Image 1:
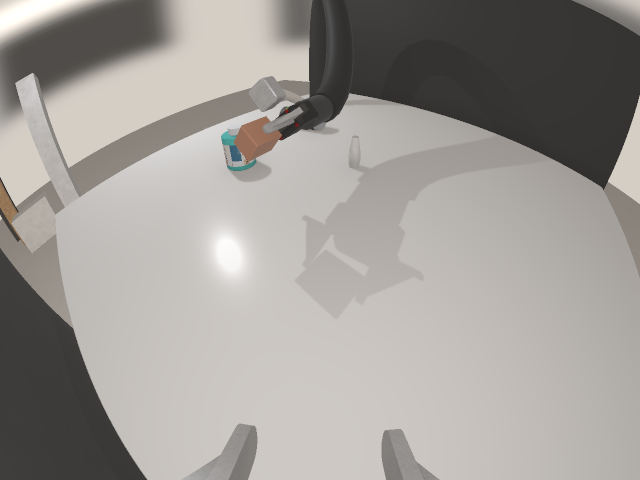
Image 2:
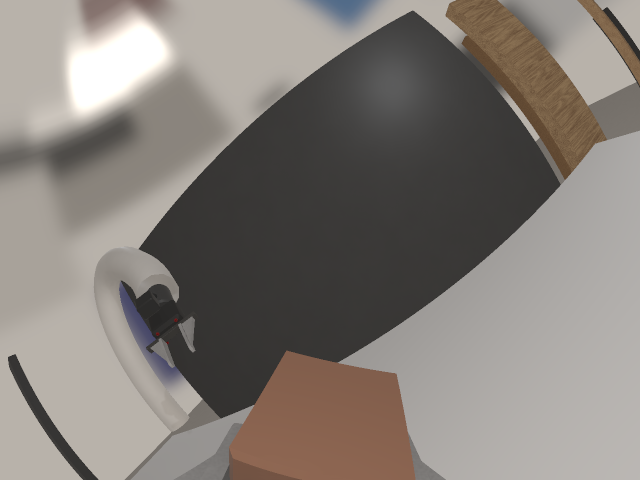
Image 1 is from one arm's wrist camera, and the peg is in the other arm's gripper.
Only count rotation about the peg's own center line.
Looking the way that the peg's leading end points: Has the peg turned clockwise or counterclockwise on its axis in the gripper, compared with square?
clockwise

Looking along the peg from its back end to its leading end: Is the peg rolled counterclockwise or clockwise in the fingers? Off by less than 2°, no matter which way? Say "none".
clockwise

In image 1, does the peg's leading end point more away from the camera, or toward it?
toward

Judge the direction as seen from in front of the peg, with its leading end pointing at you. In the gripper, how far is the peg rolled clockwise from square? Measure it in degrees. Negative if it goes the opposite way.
-10

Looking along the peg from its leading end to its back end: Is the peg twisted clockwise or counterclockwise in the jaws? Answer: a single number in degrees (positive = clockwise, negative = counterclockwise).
-10
